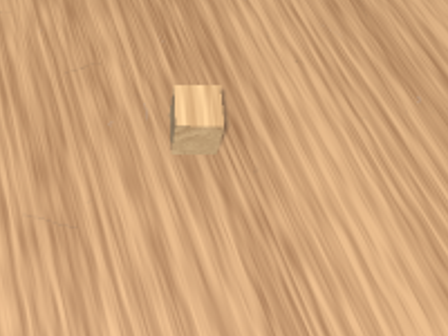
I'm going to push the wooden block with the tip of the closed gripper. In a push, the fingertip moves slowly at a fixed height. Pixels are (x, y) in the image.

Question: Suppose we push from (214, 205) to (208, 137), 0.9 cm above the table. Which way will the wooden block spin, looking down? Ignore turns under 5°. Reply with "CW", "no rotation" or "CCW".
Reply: CCW
